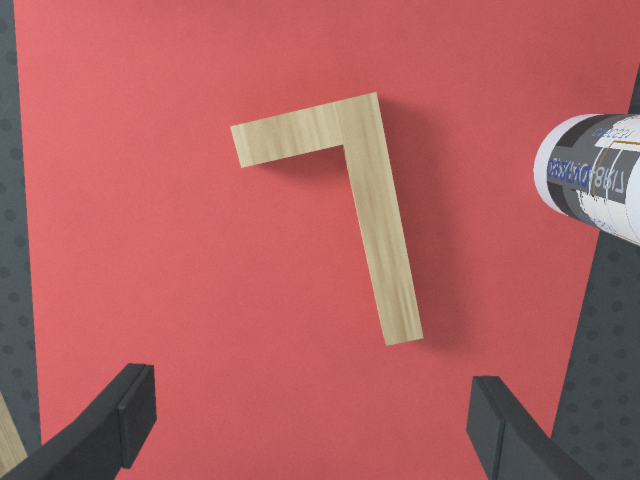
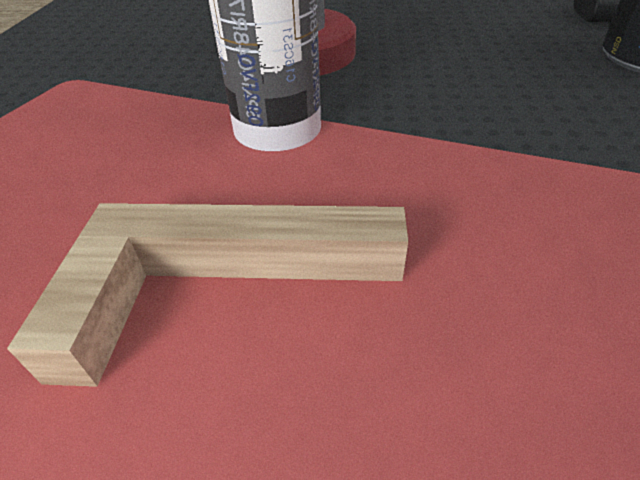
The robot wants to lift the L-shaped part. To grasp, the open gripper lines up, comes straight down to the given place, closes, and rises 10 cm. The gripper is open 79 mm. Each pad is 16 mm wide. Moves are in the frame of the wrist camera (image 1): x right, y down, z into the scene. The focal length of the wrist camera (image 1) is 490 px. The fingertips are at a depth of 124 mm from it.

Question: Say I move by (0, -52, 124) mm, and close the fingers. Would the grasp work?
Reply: No.

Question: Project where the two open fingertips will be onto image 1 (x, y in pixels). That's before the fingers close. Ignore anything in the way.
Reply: (237, 212) and (393, 217)

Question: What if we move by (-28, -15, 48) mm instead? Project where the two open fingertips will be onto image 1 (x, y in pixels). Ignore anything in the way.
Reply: (121, 307) and (346, 315)

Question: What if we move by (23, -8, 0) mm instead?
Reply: (248, 358) and (560, 369)
